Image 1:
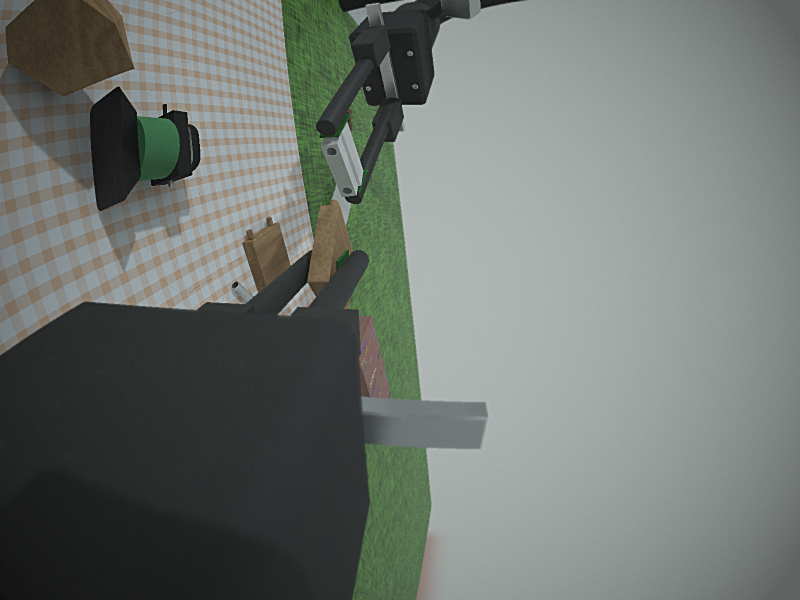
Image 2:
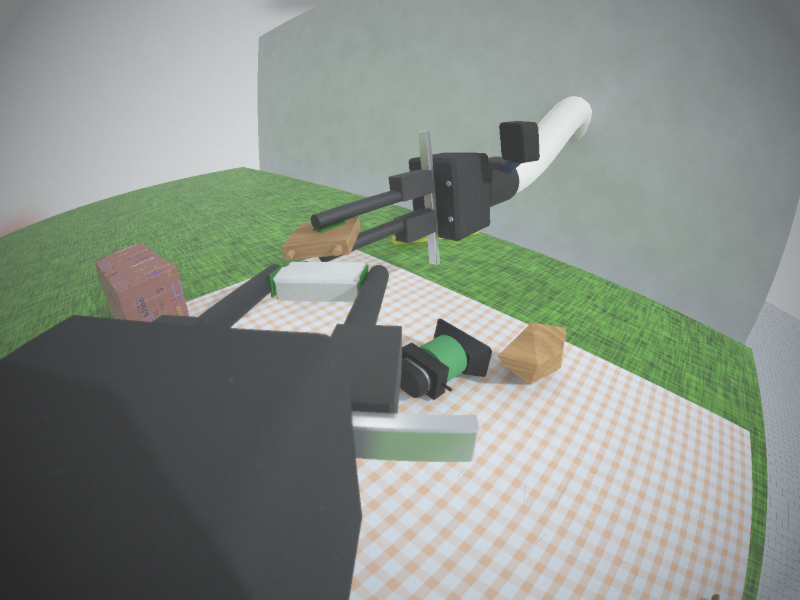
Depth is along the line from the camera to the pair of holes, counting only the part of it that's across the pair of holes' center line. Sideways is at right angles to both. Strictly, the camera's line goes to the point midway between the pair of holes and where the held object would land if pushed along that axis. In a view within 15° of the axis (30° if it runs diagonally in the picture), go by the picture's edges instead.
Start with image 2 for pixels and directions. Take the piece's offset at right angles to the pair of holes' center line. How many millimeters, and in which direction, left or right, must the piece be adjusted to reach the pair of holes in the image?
13 mm, right

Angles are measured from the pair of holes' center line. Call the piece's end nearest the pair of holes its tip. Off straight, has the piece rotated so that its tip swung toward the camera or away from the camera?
Away from the camera

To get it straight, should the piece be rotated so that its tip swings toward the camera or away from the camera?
Toward the camera

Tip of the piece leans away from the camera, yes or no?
Yes

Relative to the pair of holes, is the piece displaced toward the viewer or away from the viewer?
Away from the viewer
